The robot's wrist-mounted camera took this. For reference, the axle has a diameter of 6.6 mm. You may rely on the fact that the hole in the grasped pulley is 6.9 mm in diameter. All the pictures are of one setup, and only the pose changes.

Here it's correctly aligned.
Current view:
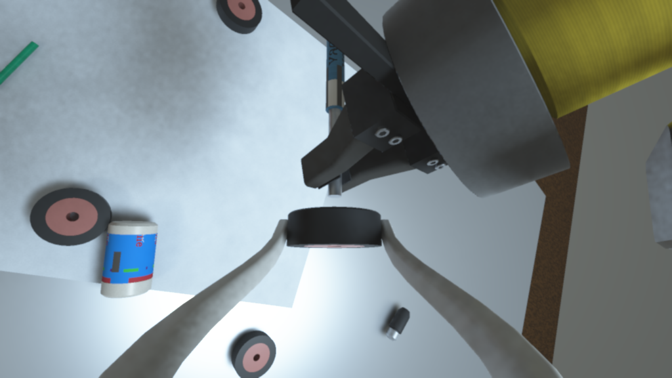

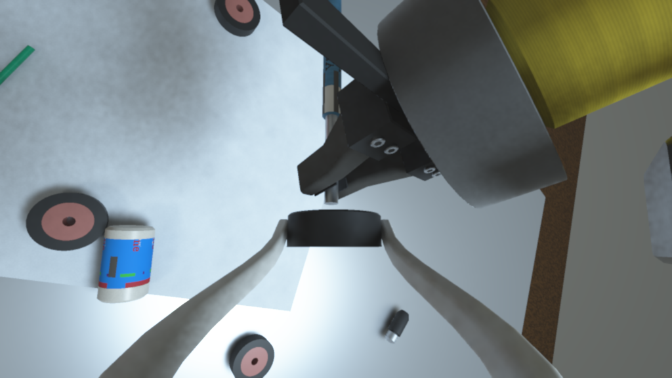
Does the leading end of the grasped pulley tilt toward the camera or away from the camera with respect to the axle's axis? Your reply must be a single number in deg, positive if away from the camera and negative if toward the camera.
-3

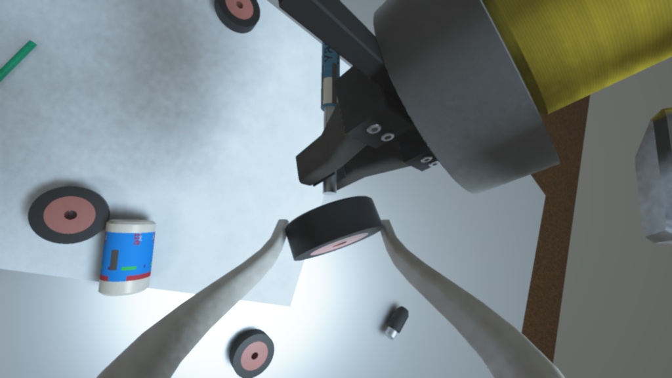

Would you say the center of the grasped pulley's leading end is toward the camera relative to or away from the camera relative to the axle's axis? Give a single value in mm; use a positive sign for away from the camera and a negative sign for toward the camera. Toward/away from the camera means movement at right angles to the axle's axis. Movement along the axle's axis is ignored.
0.1

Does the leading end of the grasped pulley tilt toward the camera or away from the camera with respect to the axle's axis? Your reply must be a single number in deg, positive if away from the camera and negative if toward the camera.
4

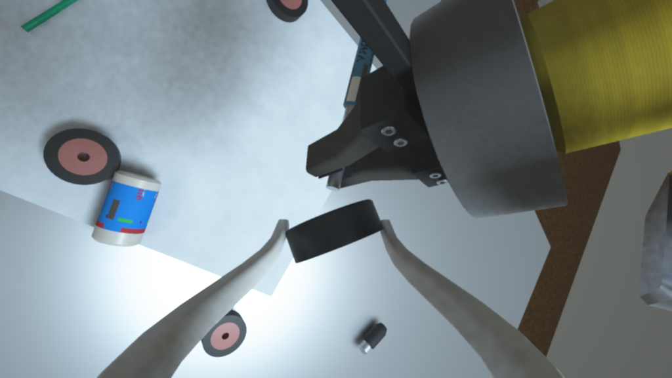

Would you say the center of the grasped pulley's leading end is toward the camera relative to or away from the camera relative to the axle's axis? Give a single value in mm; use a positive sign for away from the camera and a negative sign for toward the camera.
0.4

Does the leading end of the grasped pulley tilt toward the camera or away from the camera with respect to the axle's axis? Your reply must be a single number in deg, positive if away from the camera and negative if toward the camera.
-4

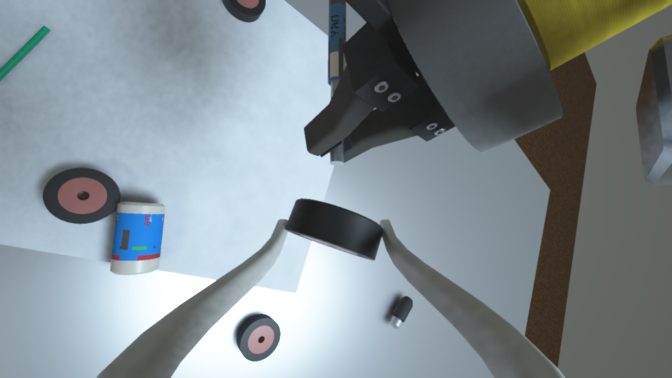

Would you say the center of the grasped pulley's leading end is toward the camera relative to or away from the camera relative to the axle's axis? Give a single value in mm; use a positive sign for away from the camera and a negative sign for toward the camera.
0.2

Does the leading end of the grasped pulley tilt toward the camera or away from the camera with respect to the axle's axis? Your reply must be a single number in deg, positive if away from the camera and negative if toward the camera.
0

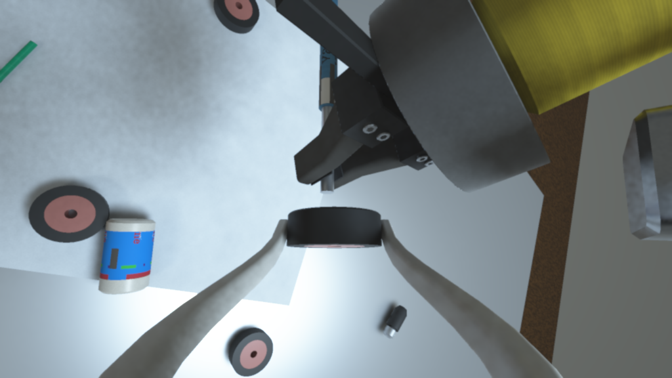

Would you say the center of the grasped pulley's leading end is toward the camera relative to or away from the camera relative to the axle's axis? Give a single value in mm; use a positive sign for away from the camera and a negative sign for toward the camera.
-2.1

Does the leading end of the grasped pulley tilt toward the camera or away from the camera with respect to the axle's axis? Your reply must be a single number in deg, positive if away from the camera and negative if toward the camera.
0
